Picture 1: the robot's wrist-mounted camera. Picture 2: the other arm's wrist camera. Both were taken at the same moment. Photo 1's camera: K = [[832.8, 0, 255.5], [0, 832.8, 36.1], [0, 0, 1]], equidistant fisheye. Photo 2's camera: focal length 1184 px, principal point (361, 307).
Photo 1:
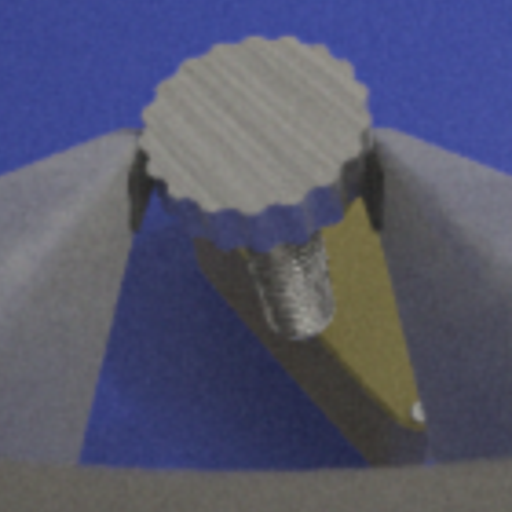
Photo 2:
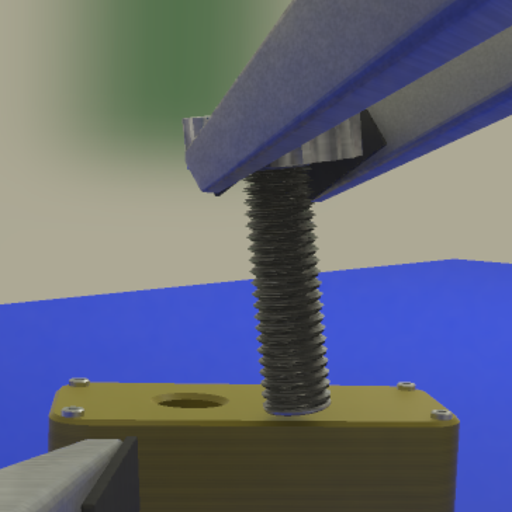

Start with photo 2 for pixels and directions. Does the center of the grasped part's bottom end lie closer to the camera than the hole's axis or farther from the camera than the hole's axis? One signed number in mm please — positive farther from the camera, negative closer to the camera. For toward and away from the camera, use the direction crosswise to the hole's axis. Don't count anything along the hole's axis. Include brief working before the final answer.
Photo 2: tip at (297, 407), hole at (190, 400)
Photo 1: tip at (300, 310), hole at (314, 195)
Let g be the gap along the axis, d the offset away from photo 2's camera, and s the offset to the right in photo 2
s ≈ 25.1 mm
In photo 2 it looks -1.1 mm out along the axis: 0.98 g + 0.2 d - 0.01 s = -1.1
In photo 1 it looks -2.4 mm across the axis (right is positive): 0.81 d + 0.58 s = -2.4
Solving: g = 3.4 mm, d = -20.9 mm
Answer: -20.9
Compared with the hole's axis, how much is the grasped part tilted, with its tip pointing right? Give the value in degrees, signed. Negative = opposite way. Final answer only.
7
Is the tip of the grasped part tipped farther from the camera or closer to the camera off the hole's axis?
Farther
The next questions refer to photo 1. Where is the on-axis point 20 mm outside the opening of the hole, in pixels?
(315, 150)
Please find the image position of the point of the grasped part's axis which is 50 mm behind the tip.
(267, 178)
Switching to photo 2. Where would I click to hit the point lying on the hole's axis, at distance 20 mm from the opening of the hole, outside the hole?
(192, 318)
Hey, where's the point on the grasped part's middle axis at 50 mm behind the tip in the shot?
(277, 187)
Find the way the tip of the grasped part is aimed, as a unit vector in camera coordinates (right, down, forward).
[0.08, 0.98, 0.18]
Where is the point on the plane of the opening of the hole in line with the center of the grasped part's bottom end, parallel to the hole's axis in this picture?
(296, 421)
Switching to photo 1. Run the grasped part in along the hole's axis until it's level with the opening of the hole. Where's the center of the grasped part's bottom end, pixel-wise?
(300, 315)
